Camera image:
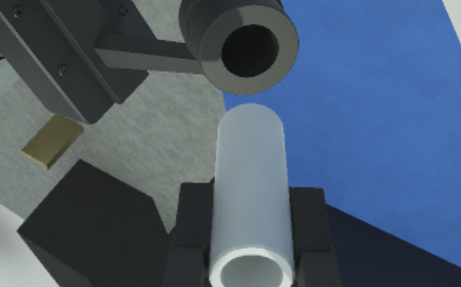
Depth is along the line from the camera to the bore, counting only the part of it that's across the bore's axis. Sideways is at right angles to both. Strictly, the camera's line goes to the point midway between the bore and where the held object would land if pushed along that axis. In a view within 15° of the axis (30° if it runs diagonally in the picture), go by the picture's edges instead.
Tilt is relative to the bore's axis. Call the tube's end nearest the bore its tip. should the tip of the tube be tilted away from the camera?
no
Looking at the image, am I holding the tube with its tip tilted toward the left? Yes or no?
No
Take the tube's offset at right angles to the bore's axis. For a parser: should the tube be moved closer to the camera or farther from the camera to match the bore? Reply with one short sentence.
It should be moved closer to the camera.
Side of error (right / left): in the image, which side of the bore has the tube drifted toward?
Left
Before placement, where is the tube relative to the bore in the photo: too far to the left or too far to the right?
It's too far to the left.
